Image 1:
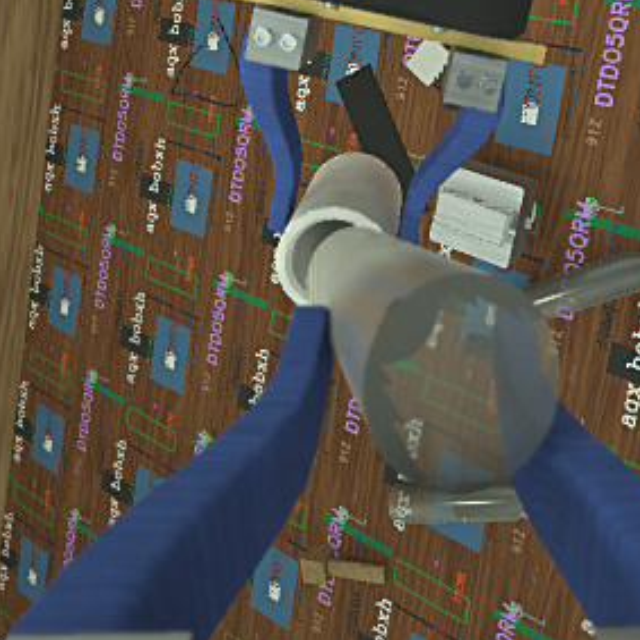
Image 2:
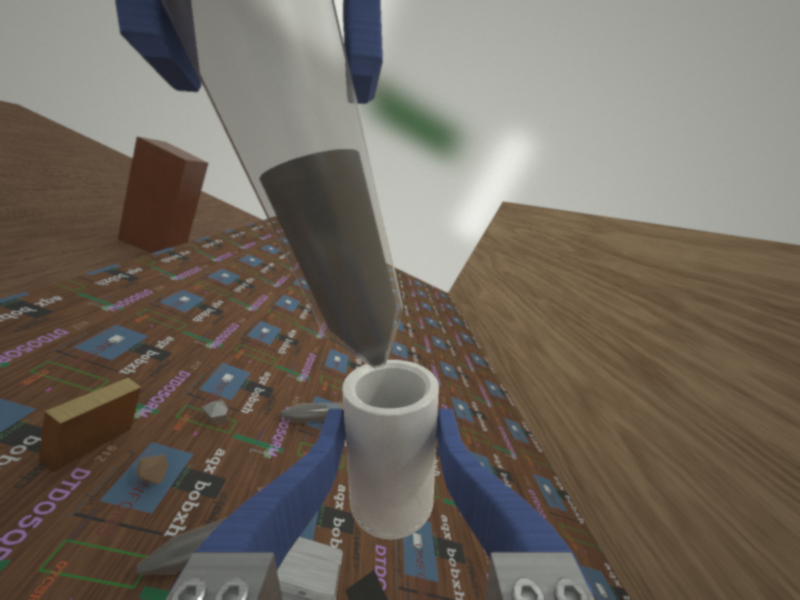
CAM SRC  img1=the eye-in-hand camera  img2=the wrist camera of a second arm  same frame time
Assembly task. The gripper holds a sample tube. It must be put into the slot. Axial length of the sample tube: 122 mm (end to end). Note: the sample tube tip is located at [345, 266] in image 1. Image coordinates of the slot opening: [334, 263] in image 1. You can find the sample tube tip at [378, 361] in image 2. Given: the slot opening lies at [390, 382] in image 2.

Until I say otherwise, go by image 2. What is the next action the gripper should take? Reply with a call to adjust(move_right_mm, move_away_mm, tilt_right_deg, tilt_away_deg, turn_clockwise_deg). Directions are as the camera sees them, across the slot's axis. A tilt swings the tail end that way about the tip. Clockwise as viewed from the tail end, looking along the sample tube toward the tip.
adjust(4.5, 6.4, 11, 21, 0)
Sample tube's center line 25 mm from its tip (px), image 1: [357, 277]
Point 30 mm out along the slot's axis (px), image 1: [318, 313]
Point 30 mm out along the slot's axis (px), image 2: [389, 311]
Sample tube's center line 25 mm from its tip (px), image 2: [360, 310]
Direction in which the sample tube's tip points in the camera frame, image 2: [0.17, 0.76, 0.62]
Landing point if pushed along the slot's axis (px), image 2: [379, 392]
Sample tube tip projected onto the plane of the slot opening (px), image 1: [351, 246]
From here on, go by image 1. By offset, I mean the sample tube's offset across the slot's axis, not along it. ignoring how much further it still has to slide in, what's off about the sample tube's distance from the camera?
it's too close
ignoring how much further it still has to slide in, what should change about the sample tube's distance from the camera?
make it farther
